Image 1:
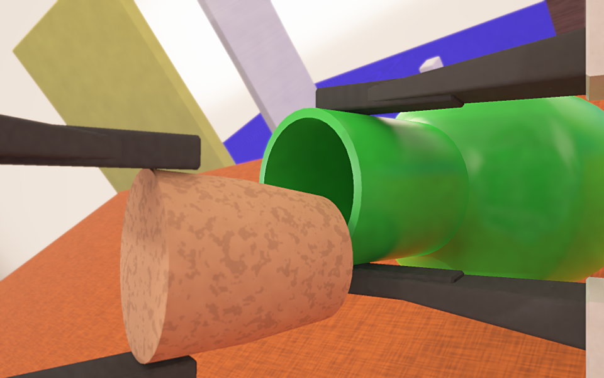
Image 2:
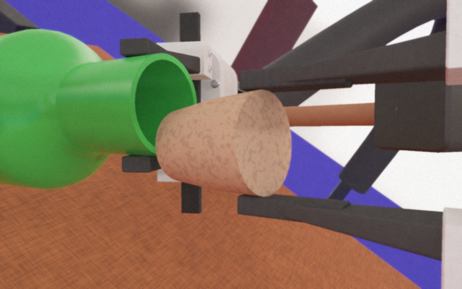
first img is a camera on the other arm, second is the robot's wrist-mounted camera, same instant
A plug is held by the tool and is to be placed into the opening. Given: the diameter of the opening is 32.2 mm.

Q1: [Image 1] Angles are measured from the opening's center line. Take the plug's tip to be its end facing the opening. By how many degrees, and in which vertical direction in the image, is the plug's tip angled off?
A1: 3.1° down
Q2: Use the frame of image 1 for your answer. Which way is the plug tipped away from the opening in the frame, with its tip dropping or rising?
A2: dropping
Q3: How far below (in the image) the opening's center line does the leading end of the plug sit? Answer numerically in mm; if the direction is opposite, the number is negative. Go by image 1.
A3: 15.0
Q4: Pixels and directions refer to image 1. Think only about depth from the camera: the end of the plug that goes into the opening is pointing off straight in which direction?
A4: Toward the camera
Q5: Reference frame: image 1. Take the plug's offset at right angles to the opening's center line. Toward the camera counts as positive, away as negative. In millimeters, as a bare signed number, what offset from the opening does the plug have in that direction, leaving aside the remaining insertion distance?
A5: 4.7
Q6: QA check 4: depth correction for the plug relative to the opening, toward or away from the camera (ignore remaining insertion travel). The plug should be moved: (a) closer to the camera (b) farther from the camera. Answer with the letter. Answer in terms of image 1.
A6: b
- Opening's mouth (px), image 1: [303, 189]
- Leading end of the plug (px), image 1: [314, 256]
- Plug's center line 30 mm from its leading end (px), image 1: [177, 261]
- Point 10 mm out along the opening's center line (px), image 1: [267, 189]
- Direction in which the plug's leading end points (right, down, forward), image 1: [0.85, 0.04, 0.53]
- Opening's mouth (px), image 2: [167, 105]
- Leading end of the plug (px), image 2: [182, 145]
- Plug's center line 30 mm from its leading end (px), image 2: [249, 143]
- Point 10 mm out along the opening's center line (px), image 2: [190, 104]
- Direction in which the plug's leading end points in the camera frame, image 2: [-0.80, 0.02, 0.60]
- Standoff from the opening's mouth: 1.8 mm
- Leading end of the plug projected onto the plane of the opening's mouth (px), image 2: [178, 145]
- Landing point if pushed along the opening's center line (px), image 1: [321, 256]
